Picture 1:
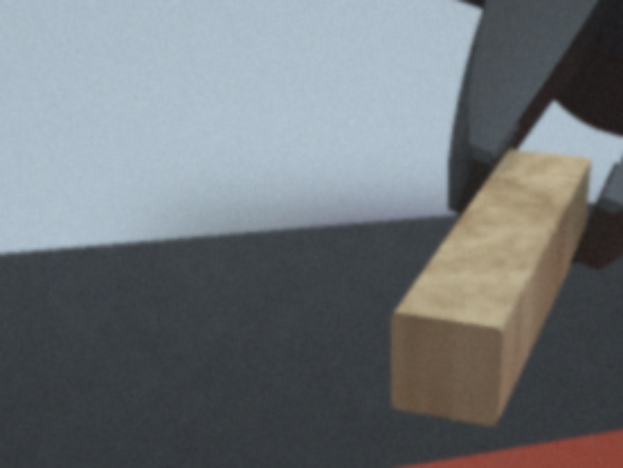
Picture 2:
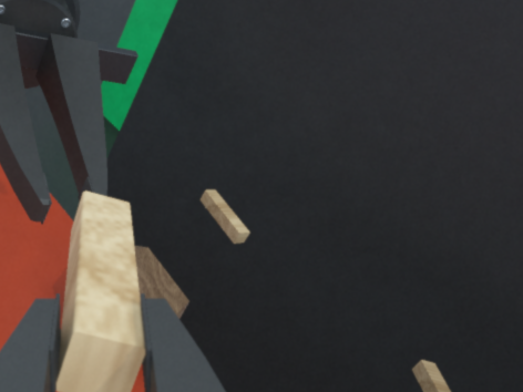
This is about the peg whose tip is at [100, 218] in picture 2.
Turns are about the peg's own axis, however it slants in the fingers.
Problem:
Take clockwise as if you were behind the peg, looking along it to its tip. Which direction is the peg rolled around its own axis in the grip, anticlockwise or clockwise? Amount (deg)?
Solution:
16° clockwise
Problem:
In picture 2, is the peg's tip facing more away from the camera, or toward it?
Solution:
away
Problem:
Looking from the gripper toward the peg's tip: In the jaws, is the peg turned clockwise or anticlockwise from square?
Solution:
clockwise
